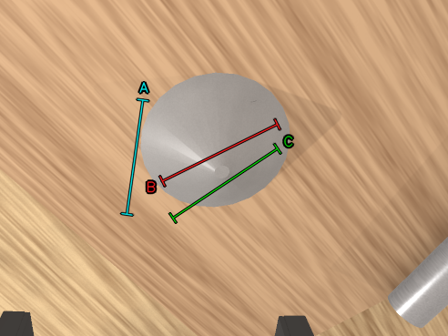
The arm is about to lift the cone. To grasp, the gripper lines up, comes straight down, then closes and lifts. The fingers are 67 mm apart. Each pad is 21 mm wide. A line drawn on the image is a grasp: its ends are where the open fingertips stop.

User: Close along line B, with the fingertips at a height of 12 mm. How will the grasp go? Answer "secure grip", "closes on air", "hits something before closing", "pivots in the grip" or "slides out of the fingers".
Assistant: slides out of the fingers
